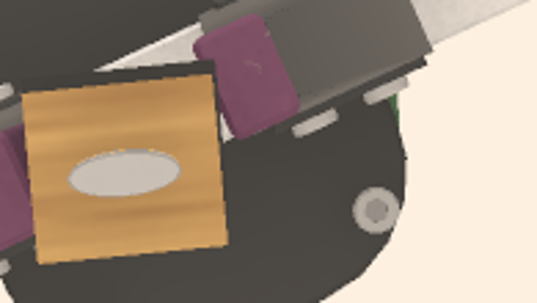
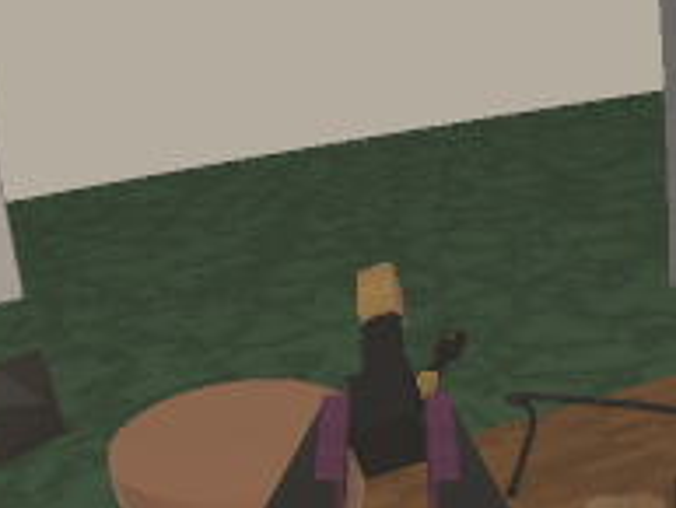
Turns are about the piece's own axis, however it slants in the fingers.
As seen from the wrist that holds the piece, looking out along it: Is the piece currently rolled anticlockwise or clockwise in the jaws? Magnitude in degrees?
anticlockwise, 19 degrees
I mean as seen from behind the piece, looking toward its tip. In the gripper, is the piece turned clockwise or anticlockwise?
anticlockwise
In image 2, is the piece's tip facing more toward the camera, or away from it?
away
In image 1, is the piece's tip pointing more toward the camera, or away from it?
toward
